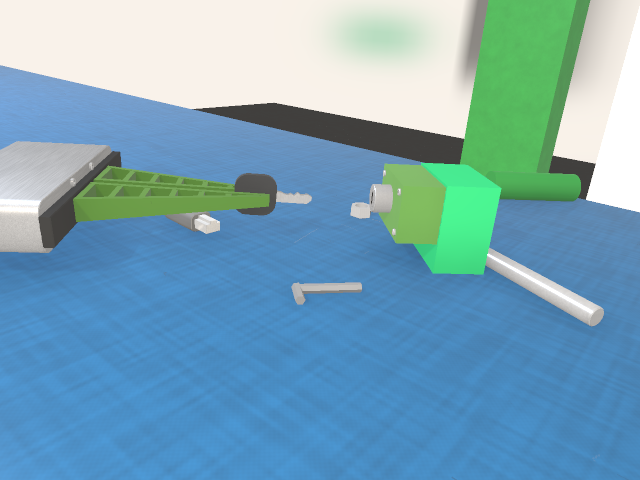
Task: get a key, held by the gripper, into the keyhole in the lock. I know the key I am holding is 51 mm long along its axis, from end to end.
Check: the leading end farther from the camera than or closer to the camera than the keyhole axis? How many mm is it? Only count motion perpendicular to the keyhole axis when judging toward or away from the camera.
Can't tell exactly from this view: somewhere between 5 mm closer and 9 mm farther. A closer look or another angle would help.
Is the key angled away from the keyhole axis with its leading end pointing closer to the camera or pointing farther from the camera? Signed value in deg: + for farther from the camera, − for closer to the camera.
4.8
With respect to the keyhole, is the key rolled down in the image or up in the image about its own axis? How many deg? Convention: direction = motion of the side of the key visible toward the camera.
Can't tell exactly from this view: probably between 16.0 degrees up and 26.0 degrees down. I'd look again from closer, or from another side.
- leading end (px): (311, 198)
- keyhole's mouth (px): (372, 198)
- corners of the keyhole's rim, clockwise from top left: (372, 191), (373, 193), (371, 204), (370, 203)
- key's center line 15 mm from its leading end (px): (289, 196)
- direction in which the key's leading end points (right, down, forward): [0.98, 0.05, 0.19]
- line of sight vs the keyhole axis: 78.1 degrees
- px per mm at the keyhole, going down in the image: 1.5
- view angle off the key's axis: 80.1 degrees
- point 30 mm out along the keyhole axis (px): (327, 196)
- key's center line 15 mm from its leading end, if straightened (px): (288, 197)
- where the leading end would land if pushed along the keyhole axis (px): (371, 200)
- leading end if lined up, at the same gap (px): (311, 195)
